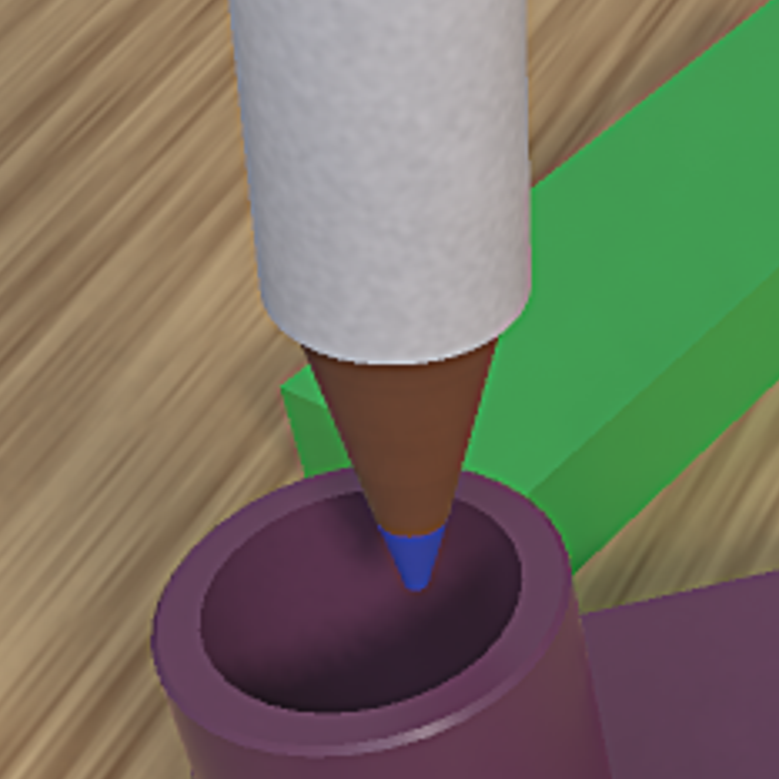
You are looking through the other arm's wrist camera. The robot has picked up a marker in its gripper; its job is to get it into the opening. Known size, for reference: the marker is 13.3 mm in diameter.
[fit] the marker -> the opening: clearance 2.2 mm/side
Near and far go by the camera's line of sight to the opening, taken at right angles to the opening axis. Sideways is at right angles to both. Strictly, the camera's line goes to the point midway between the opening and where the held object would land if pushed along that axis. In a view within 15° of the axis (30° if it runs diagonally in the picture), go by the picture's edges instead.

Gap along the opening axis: 0.02 cm

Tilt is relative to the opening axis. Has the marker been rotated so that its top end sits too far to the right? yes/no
yes

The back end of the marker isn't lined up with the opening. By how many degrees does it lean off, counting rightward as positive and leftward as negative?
+7.2°
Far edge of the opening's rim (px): [337, 495]
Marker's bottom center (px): [416, 582]
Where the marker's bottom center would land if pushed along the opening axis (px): [417, 584]
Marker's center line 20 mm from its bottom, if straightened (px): [346, 305]
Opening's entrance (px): [362, 596]
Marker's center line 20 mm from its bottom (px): [398, 303]

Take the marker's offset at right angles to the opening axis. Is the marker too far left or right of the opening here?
right

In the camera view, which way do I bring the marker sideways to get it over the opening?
To the left
